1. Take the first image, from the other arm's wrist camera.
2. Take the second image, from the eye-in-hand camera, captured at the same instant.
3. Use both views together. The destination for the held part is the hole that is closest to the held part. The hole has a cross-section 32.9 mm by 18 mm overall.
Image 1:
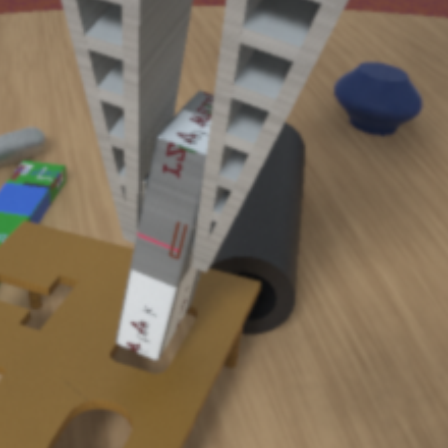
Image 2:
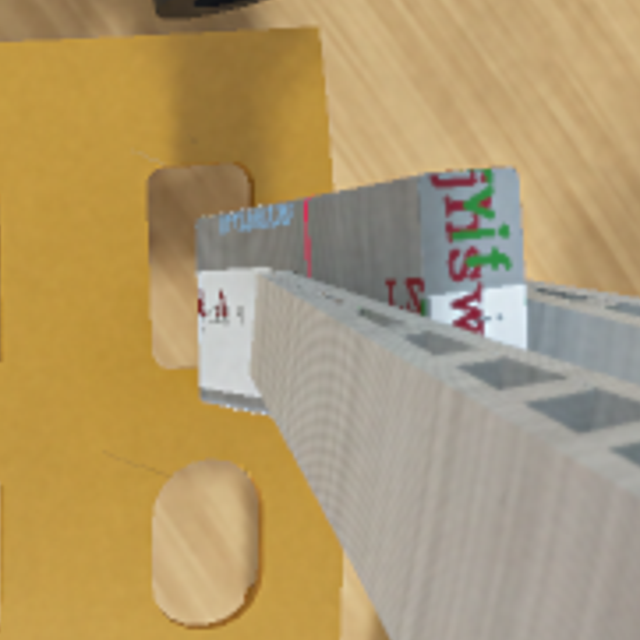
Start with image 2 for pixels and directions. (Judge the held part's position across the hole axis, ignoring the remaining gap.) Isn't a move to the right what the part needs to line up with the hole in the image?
No

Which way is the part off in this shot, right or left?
It's off to the right.

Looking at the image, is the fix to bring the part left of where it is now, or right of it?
The fix is to bring it left.

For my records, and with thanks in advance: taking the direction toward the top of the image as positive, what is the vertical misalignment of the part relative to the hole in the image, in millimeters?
-7.1 mm

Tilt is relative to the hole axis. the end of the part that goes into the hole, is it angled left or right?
left

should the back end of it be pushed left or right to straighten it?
left

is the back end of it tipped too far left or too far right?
right
